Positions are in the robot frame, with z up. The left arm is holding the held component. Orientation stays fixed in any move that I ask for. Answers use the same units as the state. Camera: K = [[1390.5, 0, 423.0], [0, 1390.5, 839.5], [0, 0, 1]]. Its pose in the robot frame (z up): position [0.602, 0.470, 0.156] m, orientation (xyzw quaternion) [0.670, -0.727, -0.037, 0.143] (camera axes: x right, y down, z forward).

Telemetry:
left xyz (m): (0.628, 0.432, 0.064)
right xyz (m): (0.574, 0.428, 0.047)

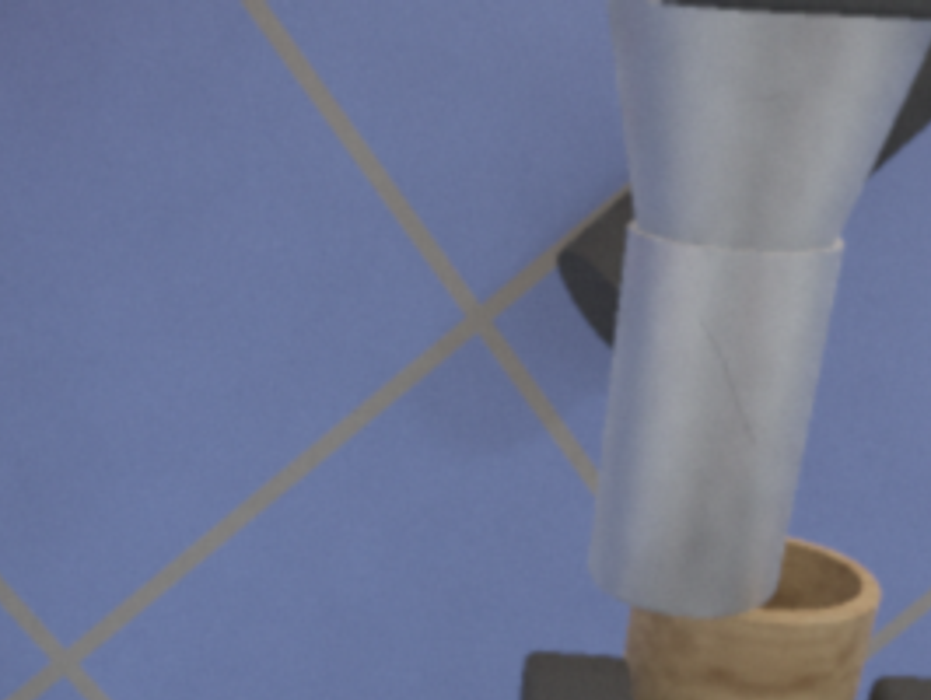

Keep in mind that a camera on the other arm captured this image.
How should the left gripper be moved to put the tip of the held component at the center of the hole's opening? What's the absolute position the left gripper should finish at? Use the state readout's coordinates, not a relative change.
(0.628, 0.425, 0.062)
